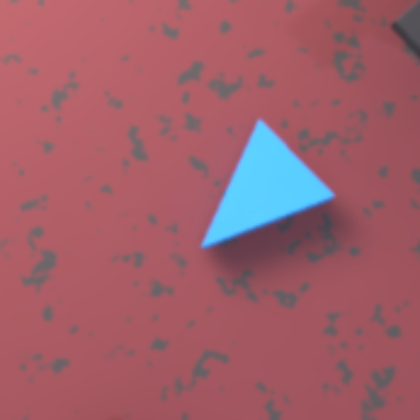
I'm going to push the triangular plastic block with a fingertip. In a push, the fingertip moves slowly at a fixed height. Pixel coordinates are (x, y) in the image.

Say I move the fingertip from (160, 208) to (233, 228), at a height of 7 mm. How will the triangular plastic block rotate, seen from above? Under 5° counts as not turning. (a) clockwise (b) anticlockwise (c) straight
b
